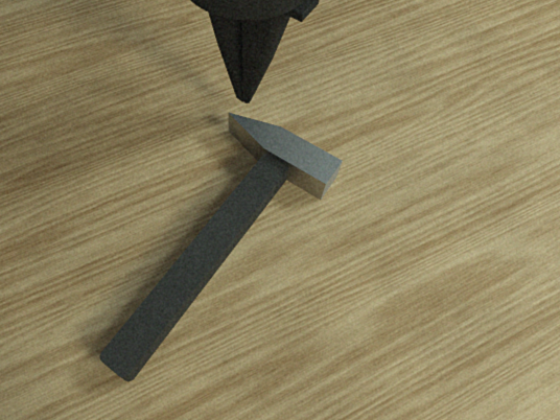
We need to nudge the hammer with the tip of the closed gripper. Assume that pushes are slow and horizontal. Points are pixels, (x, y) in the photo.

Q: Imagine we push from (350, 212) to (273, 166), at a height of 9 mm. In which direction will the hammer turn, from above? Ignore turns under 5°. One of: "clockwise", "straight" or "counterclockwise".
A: straight
